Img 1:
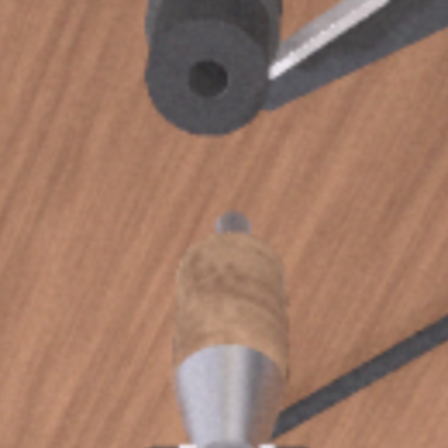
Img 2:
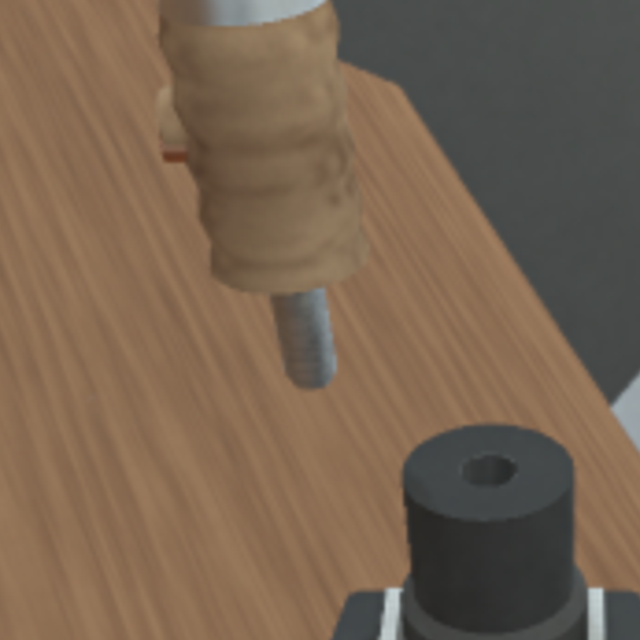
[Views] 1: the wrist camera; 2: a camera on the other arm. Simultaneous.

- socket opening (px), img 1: [207, 79]
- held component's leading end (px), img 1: [233, 222]
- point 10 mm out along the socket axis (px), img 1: [203, 114]
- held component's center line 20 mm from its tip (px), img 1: [231, 303]
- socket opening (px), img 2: [488, 469]
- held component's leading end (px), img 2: [313, 379]
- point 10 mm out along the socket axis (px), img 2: [483, 385]
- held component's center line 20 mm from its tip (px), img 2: [279, 197]
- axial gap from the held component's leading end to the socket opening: 5.8 mm
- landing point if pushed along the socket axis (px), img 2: [319, 427]
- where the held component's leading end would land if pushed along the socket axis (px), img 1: [235, 201]
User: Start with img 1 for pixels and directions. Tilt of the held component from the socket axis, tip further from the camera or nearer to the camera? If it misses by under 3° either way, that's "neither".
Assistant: neither
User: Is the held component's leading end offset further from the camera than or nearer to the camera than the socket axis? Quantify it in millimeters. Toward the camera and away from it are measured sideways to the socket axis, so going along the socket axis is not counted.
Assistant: further, 19.7 mm
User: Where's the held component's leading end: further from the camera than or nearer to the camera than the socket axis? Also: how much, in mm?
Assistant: further, 19.7 mm
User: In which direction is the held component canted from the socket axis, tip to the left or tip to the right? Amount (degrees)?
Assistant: left, 1.4°
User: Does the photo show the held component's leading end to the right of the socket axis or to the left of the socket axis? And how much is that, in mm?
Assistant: right, 5.7 mm
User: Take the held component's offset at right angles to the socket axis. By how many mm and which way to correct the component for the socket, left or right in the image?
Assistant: 5.7 mm left
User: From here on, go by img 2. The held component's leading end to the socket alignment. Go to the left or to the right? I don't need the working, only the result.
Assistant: right
